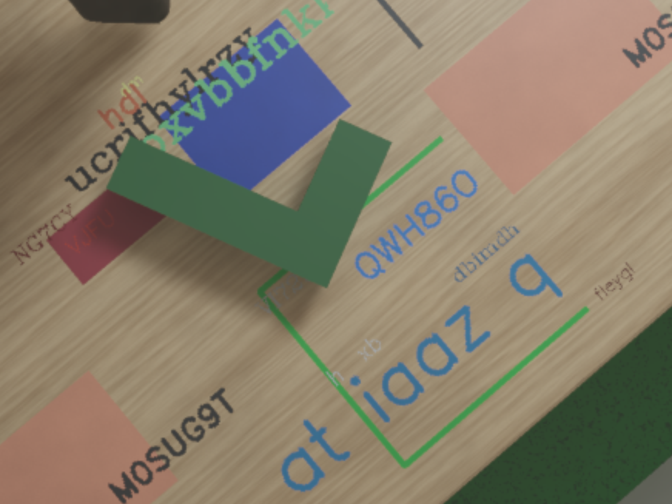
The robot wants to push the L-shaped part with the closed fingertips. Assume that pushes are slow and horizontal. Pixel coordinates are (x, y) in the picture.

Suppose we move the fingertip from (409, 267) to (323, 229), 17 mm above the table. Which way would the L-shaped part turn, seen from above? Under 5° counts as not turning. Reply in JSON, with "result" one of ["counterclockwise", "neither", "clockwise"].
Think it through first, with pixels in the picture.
In the picture, it goes mostly left.
The center of mass is at (263, 203).
The push's line passes through the center of mass.
Pushing left, through the center of mass, slides it with almost no turn.
Answer: {"result": "neither"}
